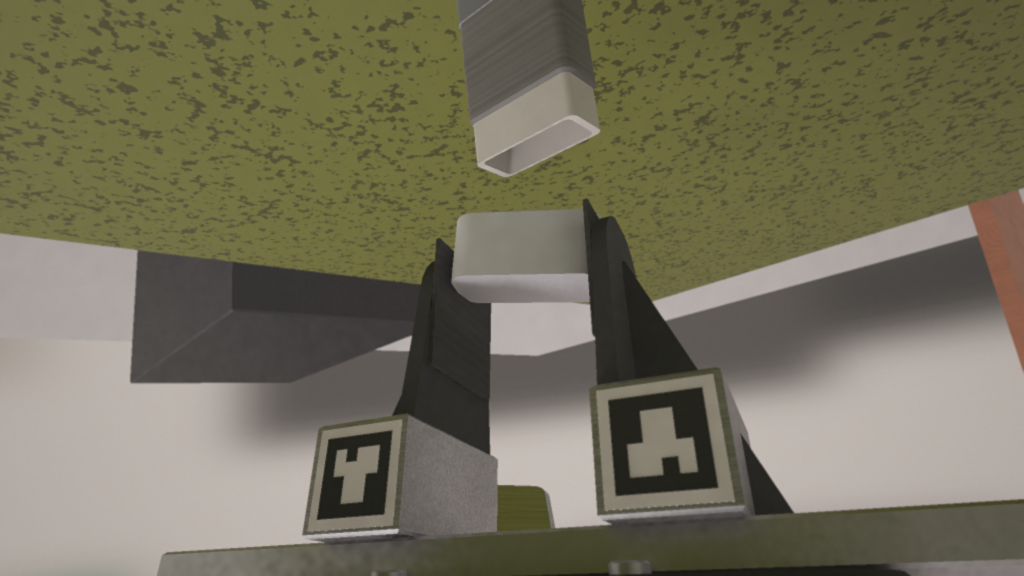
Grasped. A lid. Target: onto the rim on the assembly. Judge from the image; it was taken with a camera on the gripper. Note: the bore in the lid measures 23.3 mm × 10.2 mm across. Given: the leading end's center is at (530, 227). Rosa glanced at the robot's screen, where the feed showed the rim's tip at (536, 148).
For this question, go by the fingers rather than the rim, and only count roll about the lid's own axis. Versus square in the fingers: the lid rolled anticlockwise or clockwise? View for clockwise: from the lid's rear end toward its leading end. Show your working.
Across its leading end, its midline runs from (462, 229) to (601, 225)
Square in the fingers, that would run from (468, 237) to (598, 216)
So it's rolled about 15° clockwise
So: clockwise
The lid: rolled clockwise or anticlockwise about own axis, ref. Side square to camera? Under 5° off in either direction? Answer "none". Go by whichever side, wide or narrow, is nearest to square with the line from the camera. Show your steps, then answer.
Across its leading end, its midline runs from (462, 229) to (601, 225)
Square to the camera, that would run from (460, 224) to (601, 230)
So it's rolled about 10° anticlockwise
So: anticlockwise
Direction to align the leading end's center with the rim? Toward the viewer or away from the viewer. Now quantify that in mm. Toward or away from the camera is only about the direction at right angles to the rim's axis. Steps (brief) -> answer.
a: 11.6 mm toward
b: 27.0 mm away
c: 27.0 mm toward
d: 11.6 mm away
Leading end at (530, 227), rim at (536, 148)
Gap along the axis ≈ 10.0 mm
Pushed straight on, it lands at (524, 179)
Its miss has a component of 28.5 px away from the viewer
Scale that way ≈ 2.46 px/mm
Offset = 28.5 / 2.46 = 11.6 mm
So: a
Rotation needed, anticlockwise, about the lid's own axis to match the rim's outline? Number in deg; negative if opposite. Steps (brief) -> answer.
Across its leading end, its midline runs from (462, 229) to (601, 225)
Matched to the rim, that would run from (479, 245) to (589, 206)
So it's rolled about 31° clockwise
So: 31
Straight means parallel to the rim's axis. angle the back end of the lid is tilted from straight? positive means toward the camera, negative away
+7°
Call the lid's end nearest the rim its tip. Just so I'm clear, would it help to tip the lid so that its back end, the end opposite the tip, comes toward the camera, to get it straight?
No
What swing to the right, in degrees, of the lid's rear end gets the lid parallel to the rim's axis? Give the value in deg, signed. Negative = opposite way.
9
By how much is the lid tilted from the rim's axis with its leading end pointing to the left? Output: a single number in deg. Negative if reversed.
-9
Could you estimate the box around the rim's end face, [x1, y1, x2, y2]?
[474, 113, 603, 178]
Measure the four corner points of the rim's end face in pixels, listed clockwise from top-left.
(474, 165), (572, 113), (603, 131), (506, 178)
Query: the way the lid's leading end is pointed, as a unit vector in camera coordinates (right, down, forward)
[0.06, -0.93, 0.37]
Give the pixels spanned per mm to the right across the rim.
5.7
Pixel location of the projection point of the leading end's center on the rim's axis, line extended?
(543, 201)
